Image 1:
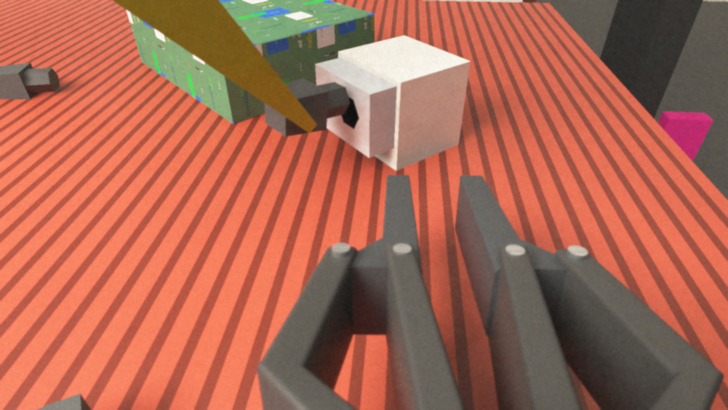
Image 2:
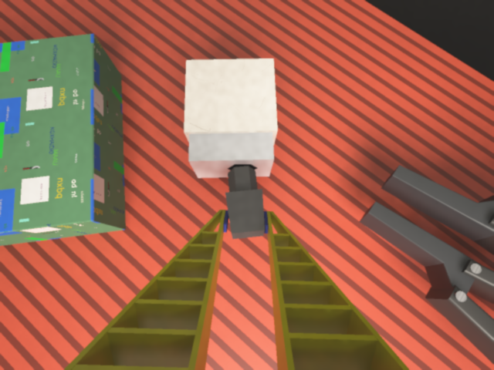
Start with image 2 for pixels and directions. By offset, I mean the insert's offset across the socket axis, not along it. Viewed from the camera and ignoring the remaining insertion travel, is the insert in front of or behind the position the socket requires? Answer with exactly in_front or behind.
in_front
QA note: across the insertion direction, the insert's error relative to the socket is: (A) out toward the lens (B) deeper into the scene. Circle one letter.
A
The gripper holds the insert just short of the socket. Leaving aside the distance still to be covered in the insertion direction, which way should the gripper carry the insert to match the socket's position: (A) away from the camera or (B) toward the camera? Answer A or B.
A
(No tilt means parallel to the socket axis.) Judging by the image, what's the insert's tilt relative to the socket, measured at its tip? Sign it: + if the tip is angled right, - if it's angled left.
-4.3°
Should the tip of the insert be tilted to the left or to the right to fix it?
The tip should be tilted to the right.
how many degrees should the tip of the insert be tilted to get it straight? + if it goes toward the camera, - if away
+6.1°
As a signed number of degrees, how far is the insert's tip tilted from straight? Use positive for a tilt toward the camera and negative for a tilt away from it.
-6.1°
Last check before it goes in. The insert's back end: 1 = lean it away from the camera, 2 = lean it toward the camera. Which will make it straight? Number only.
1
